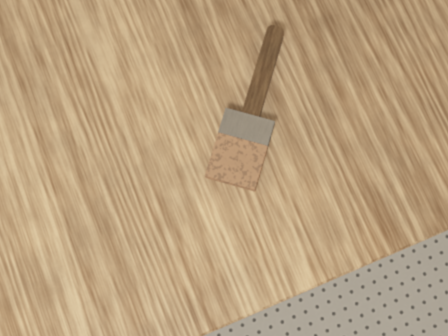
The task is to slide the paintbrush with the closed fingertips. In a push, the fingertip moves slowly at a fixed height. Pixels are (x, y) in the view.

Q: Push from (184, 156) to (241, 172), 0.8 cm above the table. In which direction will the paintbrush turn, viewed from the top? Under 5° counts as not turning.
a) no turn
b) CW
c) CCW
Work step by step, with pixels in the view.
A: In the view, it goes mostly right.
The center of mass is at (249, 120).
The push's line passes below the center of mass.
Pushing right, below the center of mass, turns it counterclockwise.
Answer: c
